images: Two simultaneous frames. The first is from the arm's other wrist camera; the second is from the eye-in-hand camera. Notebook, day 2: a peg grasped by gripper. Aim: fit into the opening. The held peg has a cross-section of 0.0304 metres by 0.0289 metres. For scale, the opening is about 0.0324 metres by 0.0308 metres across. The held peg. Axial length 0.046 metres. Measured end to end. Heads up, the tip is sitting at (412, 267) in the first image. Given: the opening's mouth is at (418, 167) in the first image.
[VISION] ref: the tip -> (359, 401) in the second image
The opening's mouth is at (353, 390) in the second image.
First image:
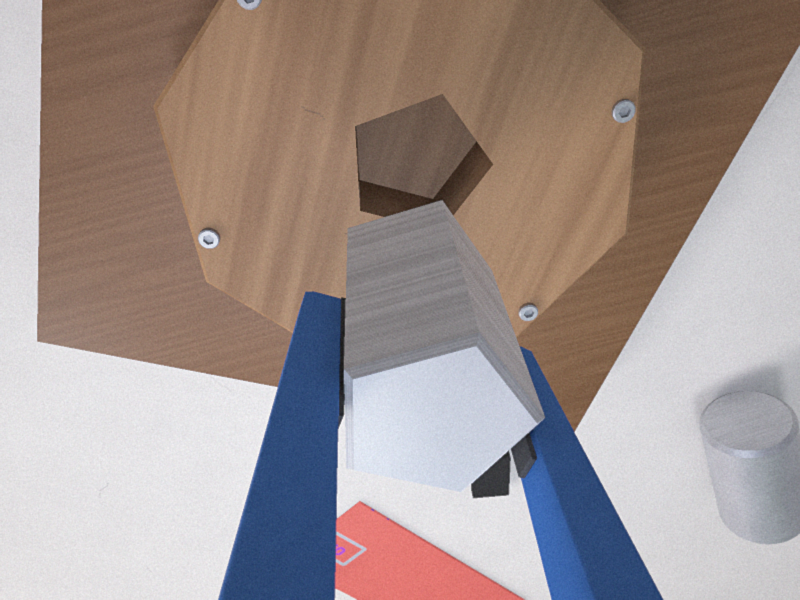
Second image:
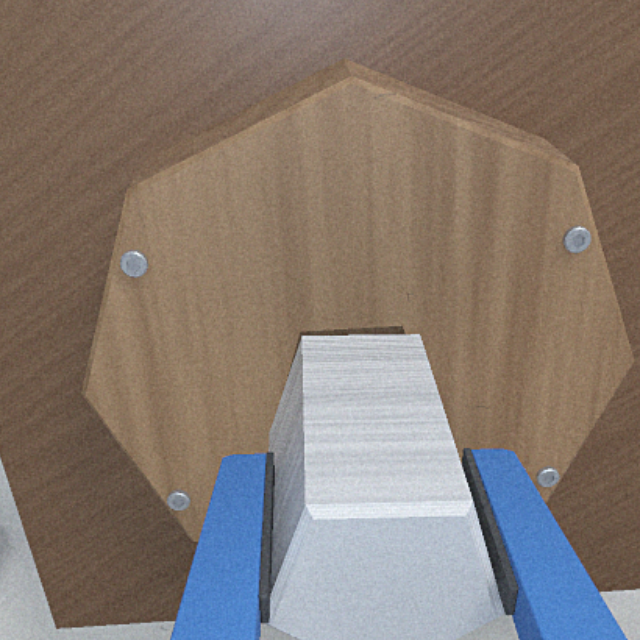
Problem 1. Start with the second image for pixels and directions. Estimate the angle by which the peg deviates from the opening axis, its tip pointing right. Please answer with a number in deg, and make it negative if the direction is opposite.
0.0

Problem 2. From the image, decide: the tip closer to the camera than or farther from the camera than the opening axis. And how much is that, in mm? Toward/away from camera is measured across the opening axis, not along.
Closer, 12 mm

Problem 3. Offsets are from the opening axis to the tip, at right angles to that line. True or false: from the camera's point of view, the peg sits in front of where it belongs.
True

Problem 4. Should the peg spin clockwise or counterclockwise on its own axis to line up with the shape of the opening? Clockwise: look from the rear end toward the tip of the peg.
Counterclockwise

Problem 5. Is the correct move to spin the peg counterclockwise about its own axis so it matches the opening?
Yes
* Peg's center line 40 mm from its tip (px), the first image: (432, 397)
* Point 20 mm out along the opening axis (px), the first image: (426, 203)
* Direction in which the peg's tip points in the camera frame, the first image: [-0.06, -0.53, 0.85]
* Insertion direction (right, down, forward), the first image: [-0.06, -0.53, 0.85]
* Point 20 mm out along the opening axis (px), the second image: (360, 443)
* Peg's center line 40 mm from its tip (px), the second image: (381, 561)
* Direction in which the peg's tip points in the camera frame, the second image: [-0.06, -0.53, 0.85]
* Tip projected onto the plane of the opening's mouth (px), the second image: (349, 336)
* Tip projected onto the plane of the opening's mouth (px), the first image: (404, 215)

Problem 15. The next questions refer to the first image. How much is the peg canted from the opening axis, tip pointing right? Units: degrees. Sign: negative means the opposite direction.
0.0
